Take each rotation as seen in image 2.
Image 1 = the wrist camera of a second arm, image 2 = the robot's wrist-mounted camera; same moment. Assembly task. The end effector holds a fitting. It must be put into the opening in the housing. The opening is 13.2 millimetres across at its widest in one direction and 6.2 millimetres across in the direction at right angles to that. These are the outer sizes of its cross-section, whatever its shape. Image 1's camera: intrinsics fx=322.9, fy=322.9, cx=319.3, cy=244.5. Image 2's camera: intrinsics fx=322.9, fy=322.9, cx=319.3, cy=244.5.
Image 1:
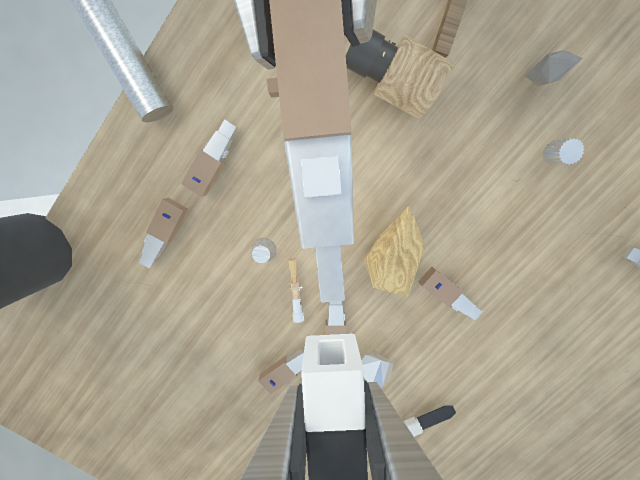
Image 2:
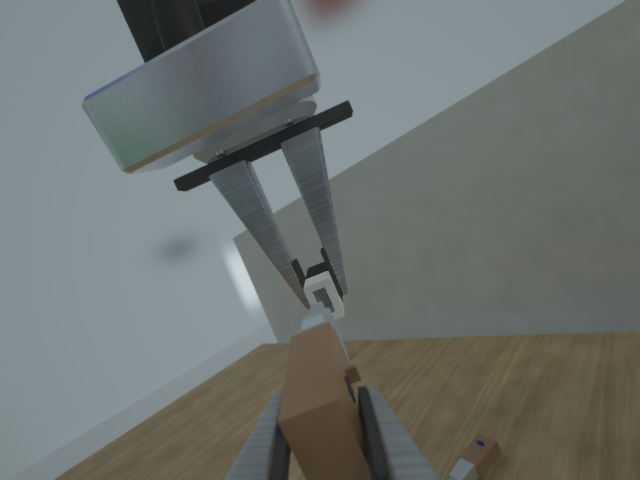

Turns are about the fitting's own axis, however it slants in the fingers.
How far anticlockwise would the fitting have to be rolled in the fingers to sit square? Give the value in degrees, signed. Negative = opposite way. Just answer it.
-20
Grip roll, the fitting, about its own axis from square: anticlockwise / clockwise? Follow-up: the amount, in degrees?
anticlockwise, 20°
